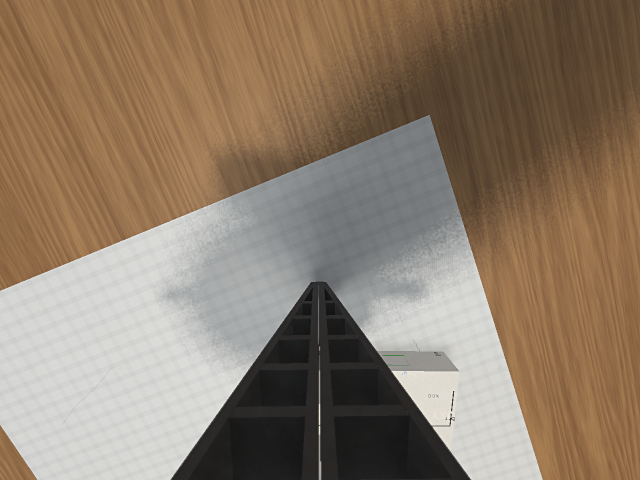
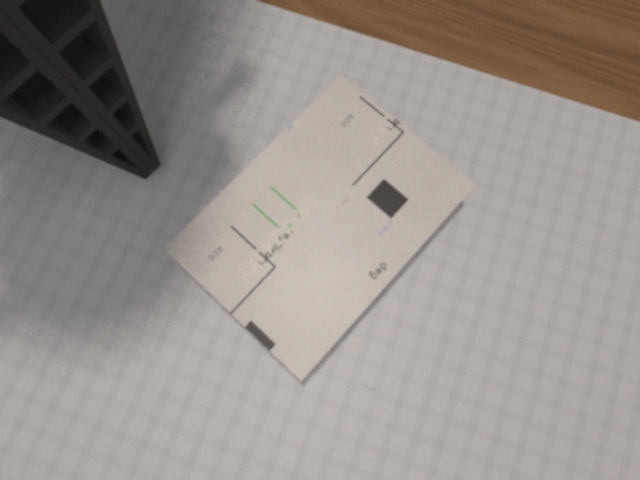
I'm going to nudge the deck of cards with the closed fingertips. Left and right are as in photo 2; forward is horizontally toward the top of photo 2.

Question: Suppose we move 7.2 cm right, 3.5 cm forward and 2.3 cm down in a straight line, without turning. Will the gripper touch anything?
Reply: Yes.
